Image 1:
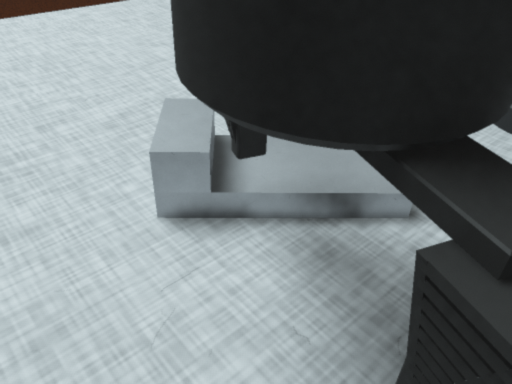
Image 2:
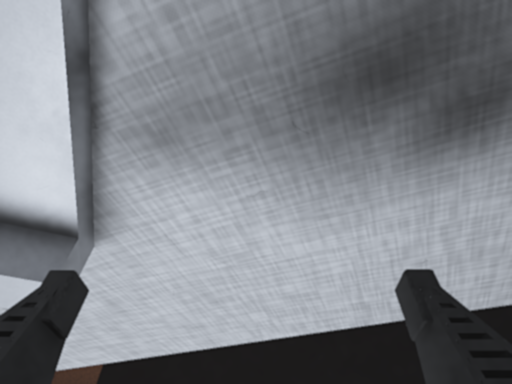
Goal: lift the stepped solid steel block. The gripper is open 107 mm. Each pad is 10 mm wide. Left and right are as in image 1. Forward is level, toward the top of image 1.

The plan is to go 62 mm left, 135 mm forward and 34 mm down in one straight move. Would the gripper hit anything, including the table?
Yes.
